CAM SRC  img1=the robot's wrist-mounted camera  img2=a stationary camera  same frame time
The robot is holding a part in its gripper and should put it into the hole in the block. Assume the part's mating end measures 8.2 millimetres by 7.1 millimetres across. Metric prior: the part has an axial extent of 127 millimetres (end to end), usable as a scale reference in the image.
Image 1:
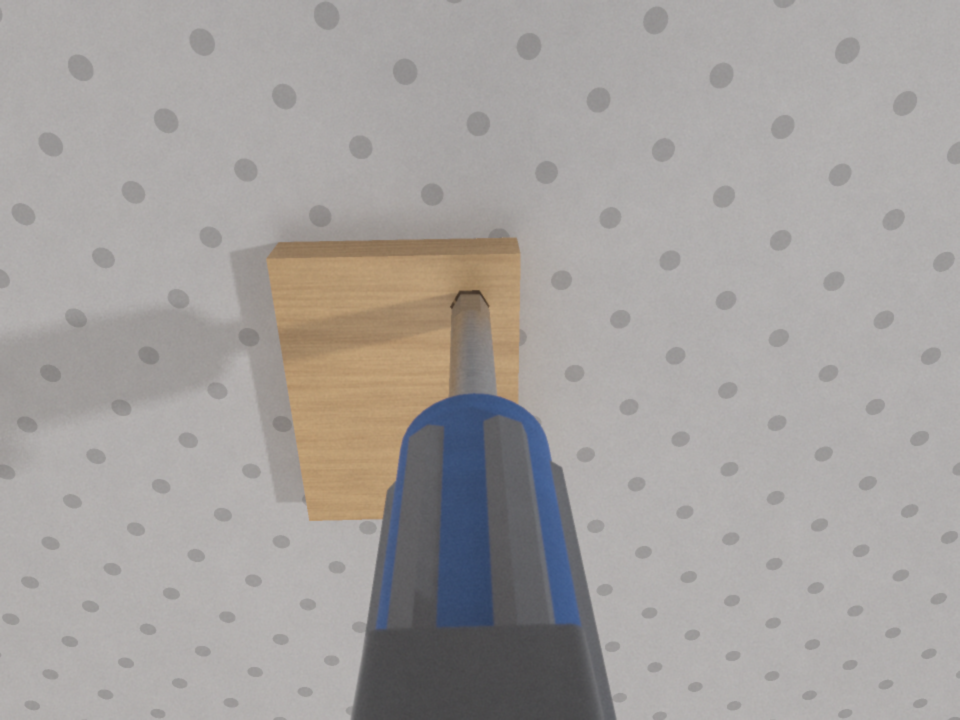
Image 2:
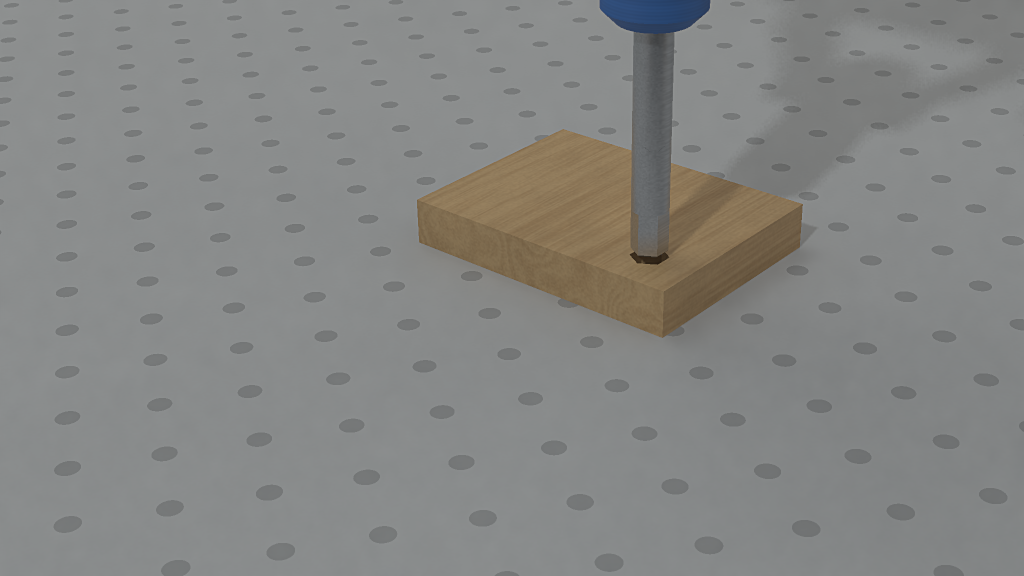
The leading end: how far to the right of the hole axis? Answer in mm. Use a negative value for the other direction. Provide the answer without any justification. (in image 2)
-0.1
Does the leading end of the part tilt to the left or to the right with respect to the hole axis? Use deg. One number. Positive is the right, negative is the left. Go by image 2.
0
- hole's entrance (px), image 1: [469, 306]
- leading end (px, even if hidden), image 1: [470, 308]
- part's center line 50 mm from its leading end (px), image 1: [474, 440]
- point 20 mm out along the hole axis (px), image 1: [470, 347]
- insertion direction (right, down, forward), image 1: [-0.02, -0.46, 0.89]
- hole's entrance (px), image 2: [649, 255]
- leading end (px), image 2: [649, 250]
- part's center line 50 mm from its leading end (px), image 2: [654, 26]
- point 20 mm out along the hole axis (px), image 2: [651, 170]
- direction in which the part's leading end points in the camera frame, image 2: [0.02, 0.88, 0.48]
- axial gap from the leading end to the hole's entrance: 1.4 mm
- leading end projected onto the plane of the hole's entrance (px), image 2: [649, 256]
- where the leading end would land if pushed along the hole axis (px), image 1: [470, 306]
